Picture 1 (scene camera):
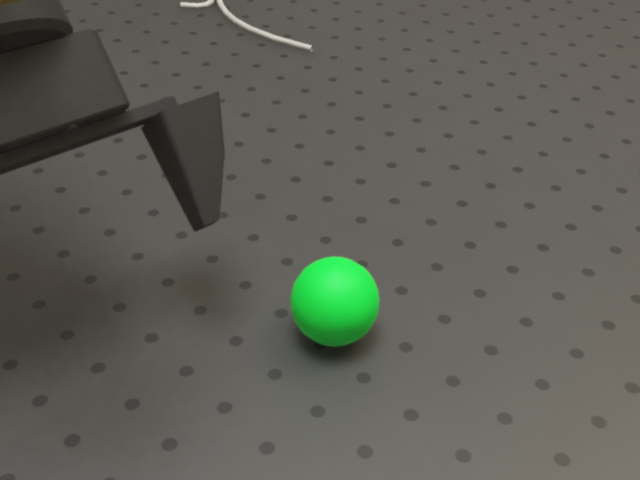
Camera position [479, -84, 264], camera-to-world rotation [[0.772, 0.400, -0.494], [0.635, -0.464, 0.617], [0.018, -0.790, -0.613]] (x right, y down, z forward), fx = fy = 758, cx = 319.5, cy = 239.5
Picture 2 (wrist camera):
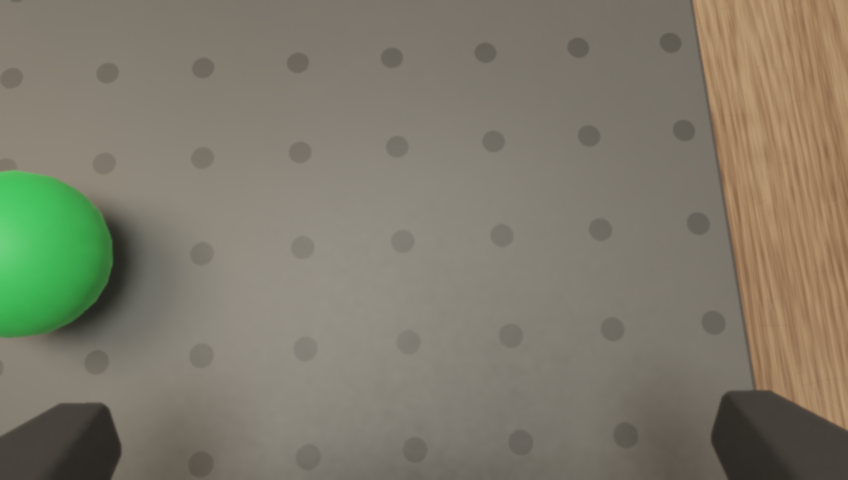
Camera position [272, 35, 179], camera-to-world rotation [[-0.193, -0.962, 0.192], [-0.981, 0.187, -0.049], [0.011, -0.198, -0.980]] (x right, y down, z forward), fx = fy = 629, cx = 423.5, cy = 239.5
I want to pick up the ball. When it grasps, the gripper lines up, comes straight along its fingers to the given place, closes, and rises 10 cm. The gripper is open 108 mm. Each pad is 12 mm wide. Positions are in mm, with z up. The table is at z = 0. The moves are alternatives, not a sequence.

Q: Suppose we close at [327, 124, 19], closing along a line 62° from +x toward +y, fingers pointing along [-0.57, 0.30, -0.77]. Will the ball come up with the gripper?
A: Yes

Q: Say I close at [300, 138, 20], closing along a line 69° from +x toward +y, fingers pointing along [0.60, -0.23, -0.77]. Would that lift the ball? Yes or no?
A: No

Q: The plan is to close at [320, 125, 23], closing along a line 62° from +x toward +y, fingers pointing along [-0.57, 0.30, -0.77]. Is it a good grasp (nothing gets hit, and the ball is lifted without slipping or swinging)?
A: Yes

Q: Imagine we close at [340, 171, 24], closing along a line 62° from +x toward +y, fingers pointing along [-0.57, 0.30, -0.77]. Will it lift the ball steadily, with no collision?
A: No.

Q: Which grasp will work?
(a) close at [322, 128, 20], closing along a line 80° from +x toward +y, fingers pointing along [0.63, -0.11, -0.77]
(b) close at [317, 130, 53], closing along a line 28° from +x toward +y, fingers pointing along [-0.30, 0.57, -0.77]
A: (a)

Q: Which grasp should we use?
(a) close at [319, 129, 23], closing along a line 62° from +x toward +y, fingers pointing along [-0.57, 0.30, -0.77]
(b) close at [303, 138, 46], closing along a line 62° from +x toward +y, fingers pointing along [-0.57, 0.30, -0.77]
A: (a)
